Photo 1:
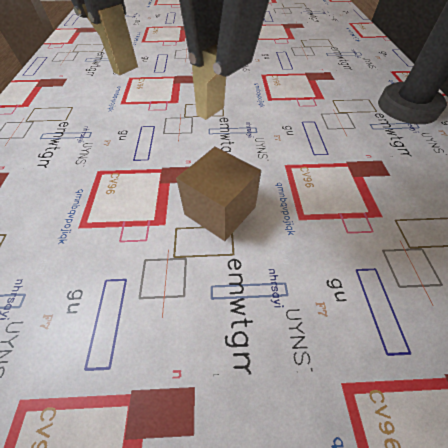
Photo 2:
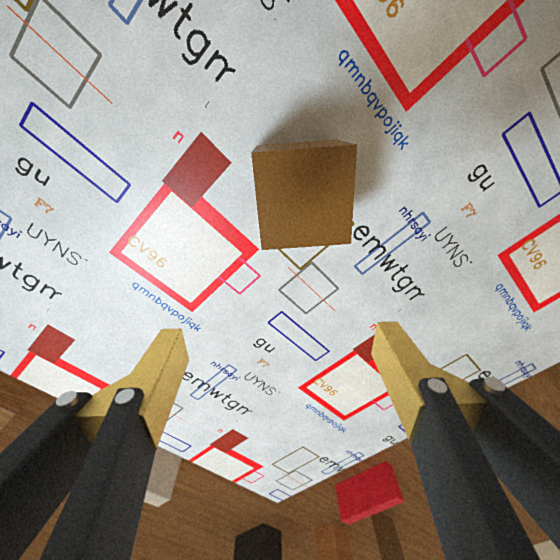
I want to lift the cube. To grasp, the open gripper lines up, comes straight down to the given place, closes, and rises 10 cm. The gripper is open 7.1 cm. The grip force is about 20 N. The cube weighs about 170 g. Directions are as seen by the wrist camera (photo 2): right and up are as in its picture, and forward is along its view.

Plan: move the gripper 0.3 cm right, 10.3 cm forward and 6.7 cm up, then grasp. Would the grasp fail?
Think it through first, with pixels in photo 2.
Open fingertips: (236, 222) and (332, 220)
Their height above the table: 2.2 cm
Way in: a finger hits the cube at (344, 224).
Answer: Yes.

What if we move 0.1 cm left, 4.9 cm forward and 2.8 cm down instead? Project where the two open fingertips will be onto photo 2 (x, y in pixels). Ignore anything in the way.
(214, 374) and (342, 370)

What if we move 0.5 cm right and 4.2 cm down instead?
(198, 455) and (386, 449)

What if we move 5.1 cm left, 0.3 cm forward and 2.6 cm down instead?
(57, 410) and (241, 404)

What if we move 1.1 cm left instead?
(155, 346) and (344, 340)
